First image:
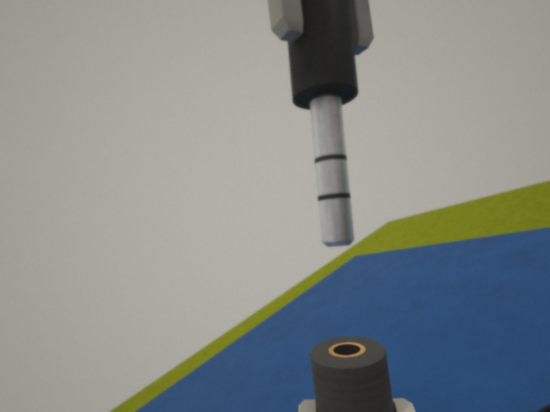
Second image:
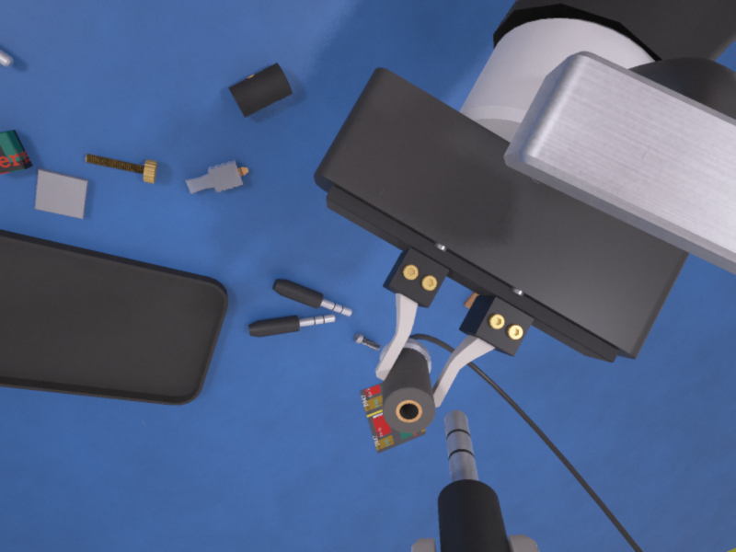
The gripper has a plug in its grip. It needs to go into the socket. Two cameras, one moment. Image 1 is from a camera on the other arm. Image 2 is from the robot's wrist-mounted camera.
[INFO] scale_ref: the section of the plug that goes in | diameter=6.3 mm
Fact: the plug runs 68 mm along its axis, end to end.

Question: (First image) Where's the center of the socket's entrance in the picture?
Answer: (346, 349)
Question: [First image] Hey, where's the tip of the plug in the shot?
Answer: (338, 245)
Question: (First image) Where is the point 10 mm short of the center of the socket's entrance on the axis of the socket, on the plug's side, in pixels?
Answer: (341, 310)
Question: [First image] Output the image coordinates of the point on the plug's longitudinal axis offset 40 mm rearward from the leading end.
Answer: (320, 50)
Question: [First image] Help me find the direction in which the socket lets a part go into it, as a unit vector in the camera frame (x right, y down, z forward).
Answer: [0.12, 0.99, -0.05]
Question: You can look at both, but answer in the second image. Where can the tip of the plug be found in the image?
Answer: (455, 417)
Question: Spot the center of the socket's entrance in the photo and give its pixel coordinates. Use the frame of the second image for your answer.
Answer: (409, 411)
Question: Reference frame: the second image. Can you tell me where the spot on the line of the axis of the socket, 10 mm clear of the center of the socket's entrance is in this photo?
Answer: (410, 429)
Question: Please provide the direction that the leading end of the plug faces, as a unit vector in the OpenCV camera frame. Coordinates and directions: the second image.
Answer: [0.10, -0.32, 0.94]
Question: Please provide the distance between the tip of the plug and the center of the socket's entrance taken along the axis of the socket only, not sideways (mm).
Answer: 28.7 mm
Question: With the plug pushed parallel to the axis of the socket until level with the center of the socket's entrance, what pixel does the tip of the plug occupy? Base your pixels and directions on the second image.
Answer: (442, 366)
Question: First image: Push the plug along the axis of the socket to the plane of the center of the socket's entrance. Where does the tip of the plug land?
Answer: (358, 395)
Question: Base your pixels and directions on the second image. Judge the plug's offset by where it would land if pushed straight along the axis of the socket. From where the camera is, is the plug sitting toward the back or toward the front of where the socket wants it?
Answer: front
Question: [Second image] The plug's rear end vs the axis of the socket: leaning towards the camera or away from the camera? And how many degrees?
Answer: 0°
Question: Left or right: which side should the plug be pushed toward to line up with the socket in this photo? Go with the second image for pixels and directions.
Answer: left
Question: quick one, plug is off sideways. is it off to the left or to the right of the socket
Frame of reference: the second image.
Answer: to the right
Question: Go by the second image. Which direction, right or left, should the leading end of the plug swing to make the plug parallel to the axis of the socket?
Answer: Left
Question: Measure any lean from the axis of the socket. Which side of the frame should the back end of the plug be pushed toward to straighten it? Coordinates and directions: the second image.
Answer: Right
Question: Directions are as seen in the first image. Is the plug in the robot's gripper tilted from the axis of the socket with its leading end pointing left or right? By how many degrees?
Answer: Left, 2°
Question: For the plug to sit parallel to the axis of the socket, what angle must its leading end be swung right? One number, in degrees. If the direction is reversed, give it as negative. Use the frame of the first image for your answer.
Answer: 2
